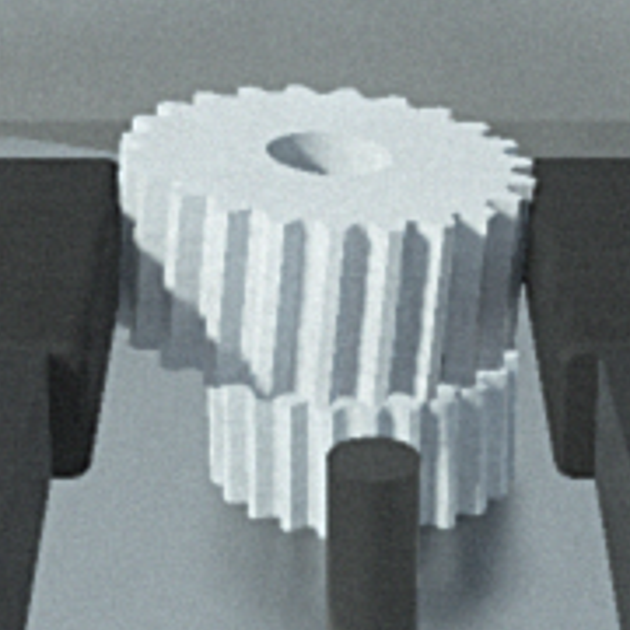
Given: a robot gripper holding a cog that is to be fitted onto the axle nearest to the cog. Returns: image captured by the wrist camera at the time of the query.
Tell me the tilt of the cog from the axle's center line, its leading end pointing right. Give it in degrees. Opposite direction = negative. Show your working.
Leading end at [313, 319]
10 mm back along its center line: [326, 175]
If it were straight, that would be at [313, 176]
The difference has a component of 13.0 px right
At about 15.76 px/mm, that's 13.0 / 15.76 = 0.8 mm
Its rear end leans asin(0.8 / 10) = 5° that way, so its leading end points left
So: -5

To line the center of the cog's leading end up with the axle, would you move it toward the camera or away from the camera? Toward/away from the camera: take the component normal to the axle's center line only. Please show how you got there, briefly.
Leading end at [313, 319], axle at [373, 458]
Gap along the axis ≈ 10.9 mm
Pushed straight on, it lands at [314, 467]
Its miss has a component of 9.9 px toward the camera
Scale that way ≈ 7.14 px/mm
Offset = 9.9 / 7.14 = 1.4 mm
So: away

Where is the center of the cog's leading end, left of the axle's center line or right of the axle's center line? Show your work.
Leading end at [313, 319], axle at [373, 458]
Gap along the axis ≈ 10.9 mm
Pushed straight on, it lands at [314, 467]
Its miss has a component of 59.1 px left
Scale that way ≈ 15.0 px/mm
Offset = 59.1 / 15.0 = 3.9 mm
So: left
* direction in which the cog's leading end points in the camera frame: [-0.08, 0.93, 0.36]
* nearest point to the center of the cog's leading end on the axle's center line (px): [374, 310]
